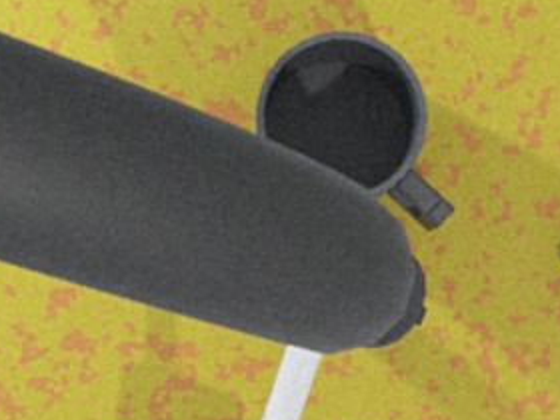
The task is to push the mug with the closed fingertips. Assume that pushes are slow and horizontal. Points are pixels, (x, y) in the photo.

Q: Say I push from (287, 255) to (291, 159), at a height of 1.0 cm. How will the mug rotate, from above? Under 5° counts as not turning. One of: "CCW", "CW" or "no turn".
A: CW
